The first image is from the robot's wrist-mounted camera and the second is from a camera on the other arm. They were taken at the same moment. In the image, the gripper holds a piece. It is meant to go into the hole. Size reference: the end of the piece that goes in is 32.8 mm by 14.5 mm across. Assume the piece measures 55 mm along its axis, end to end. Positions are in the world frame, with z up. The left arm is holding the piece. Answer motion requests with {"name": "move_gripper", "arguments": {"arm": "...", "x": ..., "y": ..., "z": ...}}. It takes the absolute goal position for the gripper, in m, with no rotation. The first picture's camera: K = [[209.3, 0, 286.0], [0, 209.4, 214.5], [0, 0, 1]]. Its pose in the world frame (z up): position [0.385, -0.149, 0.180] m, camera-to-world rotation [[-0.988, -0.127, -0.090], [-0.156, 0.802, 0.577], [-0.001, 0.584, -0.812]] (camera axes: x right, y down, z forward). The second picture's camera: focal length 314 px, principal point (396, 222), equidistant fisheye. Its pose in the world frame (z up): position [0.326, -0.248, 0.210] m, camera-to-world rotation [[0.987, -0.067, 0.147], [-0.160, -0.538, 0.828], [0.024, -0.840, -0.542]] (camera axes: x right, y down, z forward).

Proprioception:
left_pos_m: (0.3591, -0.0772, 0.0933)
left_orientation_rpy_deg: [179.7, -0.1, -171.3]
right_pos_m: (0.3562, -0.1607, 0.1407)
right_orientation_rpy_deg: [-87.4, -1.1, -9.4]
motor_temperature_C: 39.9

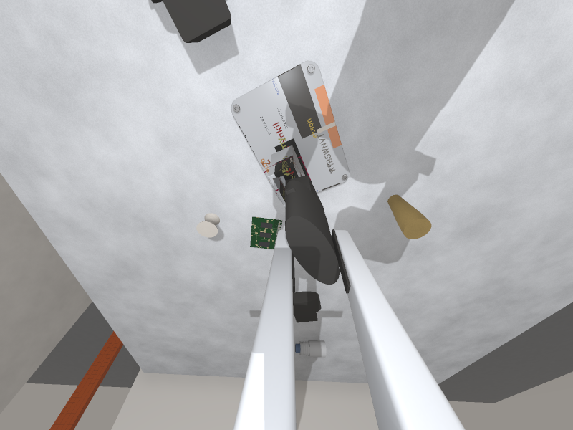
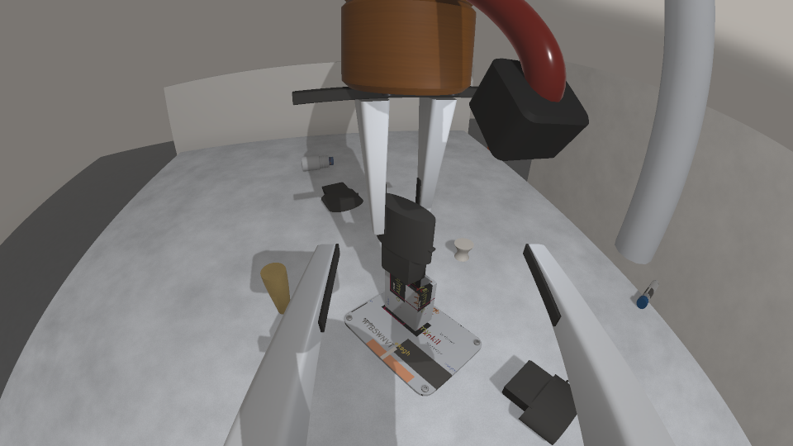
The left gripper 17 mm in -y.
{"name": "move_gripper", "arguments": {"arm": "left", "x": 0.3591, "y": -0.0942, "z": 0.0933}}
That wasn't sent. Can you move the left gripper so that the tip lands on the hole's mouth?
{"name": "move_gripper", "arguments": {"arm": "left", "x": 0.3677, "y": -0.0711, "z": 0.0836}}
